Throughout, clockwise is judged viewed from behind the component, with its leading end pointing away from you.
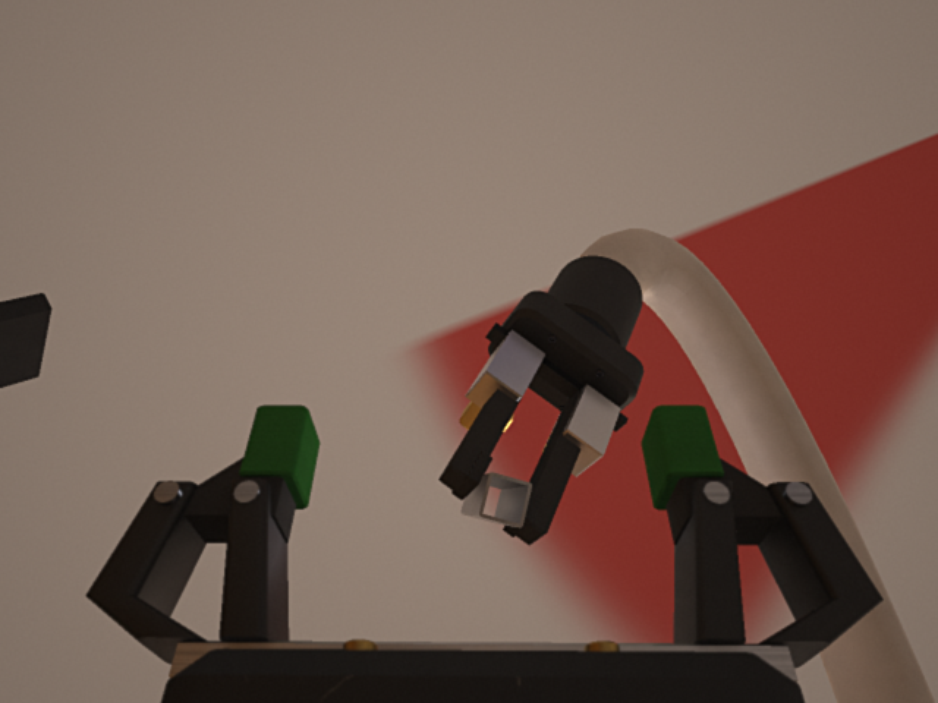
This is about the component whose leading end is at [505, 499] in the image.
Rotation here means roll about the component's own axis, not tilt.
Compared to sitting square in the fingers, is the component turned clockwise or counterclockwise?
clockwise
